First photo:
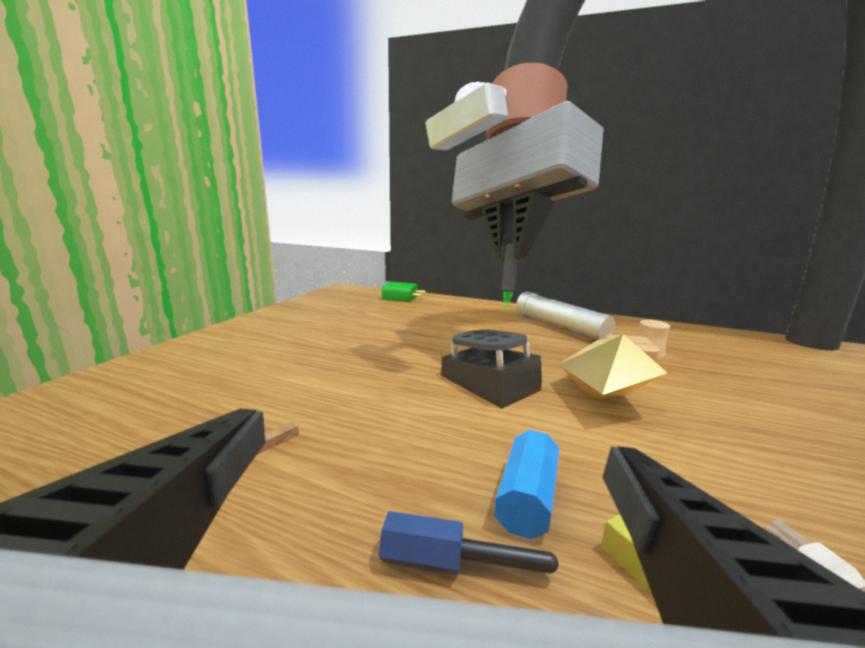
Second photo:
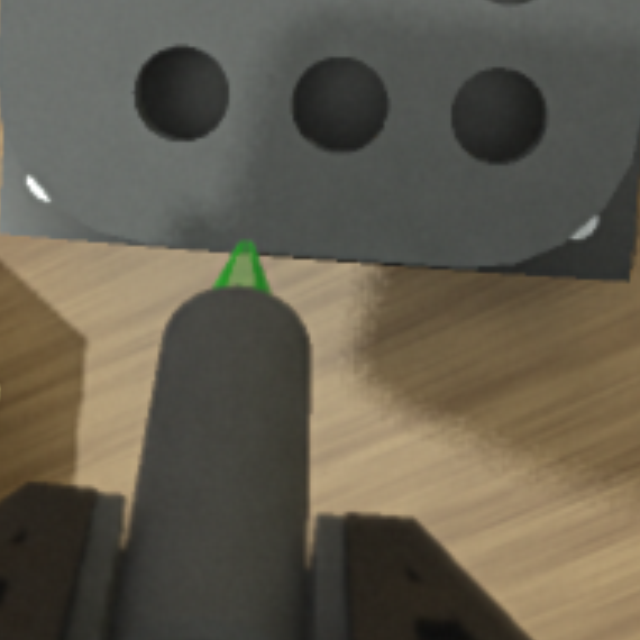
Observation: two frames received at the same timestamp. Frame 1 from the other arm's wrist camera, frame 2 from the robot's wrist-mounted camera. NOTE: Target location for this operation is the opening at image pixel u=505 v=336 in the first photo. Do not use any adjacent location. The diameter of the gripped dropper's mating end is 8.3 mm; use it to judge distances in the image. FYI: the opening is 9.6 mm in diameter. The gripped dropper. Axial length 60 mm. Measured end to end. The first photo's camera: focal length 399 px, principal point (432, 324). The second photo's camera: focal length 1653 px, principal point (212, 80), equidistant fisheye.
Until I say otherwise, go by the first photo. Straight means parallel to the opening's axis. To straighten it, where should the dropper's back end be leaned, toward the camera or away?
It should be leaned toward the camera.
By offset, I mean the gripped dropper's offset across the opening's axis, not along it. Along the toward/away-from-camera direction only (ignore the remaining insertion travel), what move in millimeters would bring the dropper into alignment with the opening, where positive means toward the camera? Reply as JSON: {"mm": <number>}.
{"mm": 15.2}
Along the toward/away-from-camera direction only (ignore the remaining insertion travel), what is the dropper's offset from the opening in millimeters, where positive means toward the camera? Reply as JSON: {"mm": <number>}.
{"mm": -15.2}
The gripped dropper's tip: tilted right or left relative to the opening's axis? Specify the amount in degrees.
9° left
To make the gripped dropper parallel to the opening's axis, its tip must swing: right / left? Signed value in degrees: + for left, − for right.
-9
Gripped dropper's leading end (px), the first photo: (505, 312)
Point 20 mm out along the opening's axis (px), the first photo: (504, 313)
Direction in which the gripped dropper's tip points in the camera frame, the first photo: [-0.11, 0.99, -0.07]
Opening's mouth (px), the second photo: (181, 94)
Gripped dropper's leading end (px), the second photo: (245, 248)
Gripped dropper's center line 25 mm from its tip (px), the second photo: (231, 393)
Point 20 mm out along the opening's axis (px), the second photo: (152, 103)
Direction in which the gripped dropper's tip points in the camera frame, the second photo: [0.06, -0.34, 0.94]
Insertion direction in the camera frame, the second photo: [0.11, -0.03, 0.99]
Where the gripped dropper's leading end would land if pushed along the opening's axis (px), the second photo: (262, 224)
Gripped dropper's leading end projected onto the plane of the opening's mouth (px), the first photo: (507, 332)
